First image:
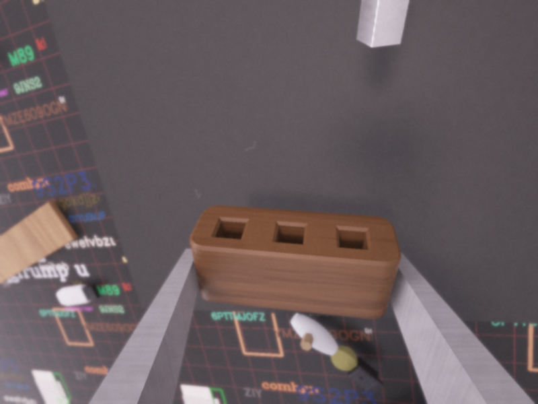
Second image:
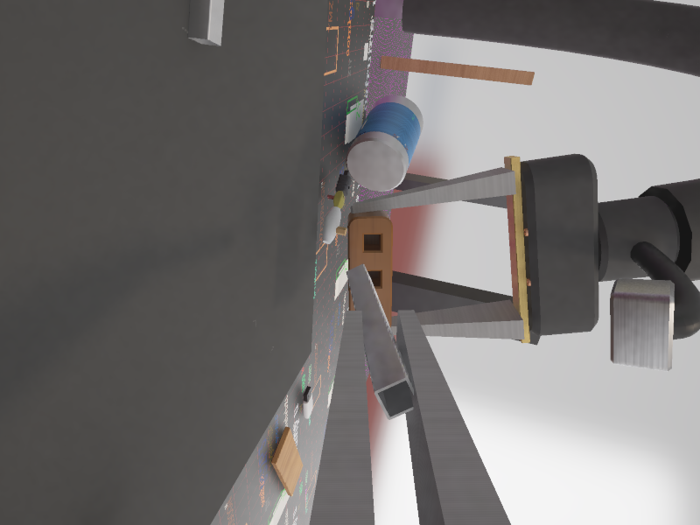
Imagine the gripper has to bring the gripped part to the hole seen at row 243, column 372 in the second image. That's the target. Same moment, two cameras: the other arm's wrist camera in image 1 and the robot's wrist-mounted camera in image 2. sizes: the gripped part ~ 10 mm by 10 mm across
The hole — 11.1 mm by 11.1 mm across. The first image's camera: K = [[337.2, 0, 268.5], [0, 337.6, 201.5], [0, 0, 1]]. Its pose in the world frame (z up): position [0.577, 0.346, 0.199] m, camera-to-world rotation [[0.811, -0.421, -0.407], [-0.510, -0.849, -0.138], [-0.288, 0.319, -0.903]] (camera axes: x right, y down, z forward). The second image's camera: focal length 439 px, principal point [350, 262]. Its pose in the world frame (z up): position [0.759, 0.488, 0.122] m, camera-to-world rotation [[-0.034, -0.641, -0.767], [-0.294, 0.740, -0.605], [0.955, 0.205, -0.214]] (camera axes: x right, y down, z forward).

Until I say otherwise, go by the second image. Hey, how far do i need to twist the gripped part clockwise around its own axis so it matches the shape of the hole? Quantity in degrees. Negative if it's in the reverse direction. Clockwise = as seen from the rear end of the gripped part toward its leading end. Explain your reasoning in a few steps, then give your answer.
Across its leading end, its midline runs from [349, 280] to [367, 271]
Matched to the hole, that would run from [348, 276] to [368, 275]
So it's rolled about 24° anticlockwise
Final answer: +24
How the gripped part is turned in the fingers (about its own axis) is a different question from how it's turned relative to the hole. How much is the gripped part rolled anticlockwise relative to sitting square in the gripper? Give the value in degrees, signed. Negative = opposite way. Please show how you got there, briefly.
Across its leading end, its midline runs from [349, 280] to [367, 271]
Square in the fingers, that would run from [348, 276] to [368, 275]
So it's rolled about 24° anticlockwise
Final answer: +24
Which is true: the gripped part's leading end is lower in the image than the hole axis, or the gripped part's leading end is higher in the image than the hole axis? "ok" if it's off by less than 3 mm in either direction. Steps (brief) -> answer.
Leading end at [358, 276], hole at [372, 243]
Gap along the axis ≈ 70.3 mm
Pushed straight in, it lands at [356, 244]
Its miss has a component of 1.1 px toward the bottom of the picture
Scale that way ≈ 1.47 px/mm
Offset = 1.1 / 1.47 = 0.7 mm
Final answer: ok
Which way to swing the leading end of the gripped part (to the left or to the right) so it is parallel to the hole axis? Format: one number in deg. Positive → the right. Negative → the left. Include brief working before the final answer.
Leading end at [358, 276]
50 mm back along its center line: [370, 313]
If it were straight, that would be at [361, 313]
The difference has a component of 9.0 px to the right
At about 2.5 px/mm, that's 9.0 / 2.5 = 3.6 mm
Its rear end leans asin(3.6 / 50) = 4° that way, so its leading end points to the left
Final answer: +4
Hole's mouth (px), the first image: [353, 237]
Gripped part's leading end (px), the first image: [378, 41]
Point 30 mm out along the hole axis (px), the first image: [364, 172]
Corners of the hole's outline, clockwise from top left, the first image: [338, 227], [366, 229], [368, 247], [339, 245]
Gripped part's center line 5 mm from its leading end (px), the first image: [381, 23]
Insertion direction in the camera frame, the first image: [0.02, 0.82, 0.58]
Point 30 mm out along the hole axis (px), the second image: [375, 254]
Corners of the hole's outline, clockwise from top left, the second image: [364, 234], [380, 234], [380, 251], [364, 251]
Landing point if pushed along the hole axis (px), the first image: [350, 220]
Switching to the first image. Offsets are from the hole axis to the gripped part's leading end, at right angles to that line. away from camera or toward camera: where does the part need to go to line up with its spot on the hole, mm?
toward camera, 10.6 mm
